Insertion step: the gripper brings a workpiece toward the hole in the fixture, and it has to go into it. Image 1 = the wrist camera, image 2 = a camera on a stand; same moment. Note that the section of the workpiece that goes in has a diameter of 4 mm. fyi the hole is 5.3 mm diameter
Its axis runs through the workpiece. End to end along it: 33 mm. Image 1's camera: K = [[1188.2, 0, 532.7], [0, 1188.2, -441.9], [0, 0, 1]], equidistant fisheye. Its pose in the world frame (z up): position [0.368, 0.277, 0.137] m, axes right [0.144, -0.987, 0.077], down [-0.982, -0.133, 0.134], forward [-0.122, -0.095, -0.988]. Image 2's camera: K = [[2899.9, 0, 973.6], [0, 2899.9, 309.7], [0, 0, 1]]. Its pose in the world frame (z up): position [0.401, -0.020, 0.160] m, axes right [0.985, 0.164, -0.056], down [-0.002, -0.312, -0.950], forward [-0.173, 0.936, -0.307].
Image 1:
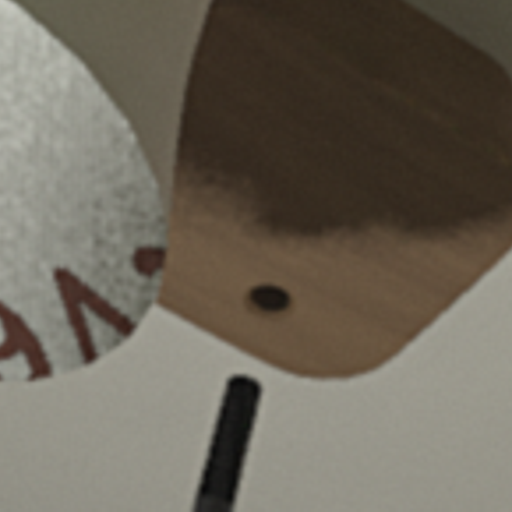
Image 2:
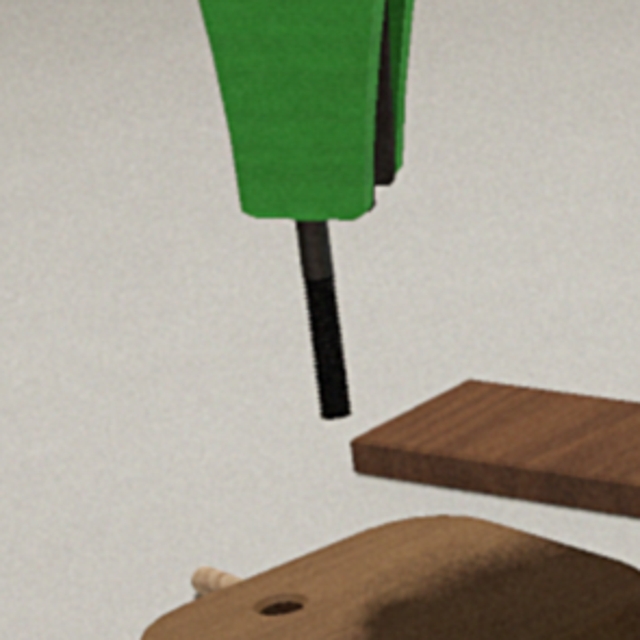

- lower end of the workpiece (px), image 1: (245, 385)
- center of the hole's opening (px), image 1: (269, 302)
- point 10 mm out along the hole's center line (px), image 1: (261, 356)
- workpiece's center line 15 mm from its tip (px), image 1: (217, 490)
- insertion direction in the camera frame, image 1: [-0.08, -0.13, 0.99]
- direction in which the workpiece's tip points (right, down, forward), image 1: [-0.01, -0.15, 0.99]
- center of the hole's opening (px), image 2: (280, 604)
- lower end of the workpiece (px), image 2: (336, 416)
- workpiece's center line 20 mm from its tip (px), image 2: (315, 252)
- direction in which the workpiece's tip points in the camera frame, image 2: [0.07, 0.97, 0.24]
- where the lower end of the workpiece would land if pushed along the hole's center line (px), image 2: (360, 604)
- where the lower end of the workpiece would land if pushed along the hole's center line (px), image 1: (268, 245)

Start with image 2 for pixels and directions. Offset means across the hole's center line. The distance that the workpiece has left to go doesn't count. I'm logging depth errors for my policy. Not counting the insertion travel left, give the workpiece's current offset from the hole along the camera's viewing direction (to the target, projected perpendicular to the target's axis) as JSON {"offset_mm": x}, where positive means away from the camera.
{"offset_mm": -4}

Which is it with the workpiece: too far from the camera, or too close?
Too close to the camera, 4 mm.

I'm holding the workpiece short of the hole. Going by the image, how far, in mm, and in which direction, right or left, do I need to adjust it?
9 mm, left

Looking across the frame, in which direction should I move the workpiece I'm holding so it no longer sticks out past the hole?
To the left.
